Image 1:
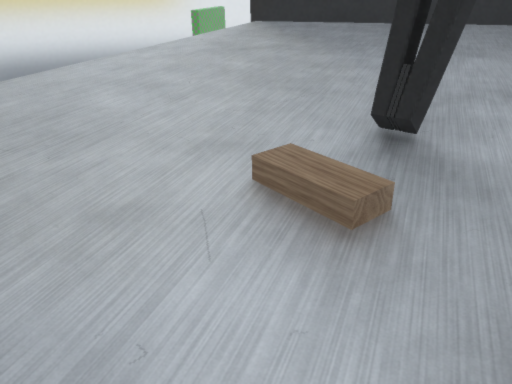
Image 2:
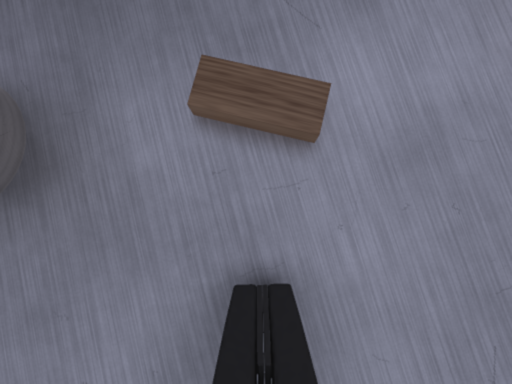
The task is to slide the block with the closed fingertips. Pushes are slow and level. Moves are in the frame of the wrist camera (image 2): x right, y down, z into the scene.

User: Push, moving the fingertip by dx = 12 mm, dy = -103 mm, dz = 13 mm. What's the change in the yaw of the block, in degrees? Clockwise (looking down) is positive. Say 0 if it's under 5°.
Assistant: -41
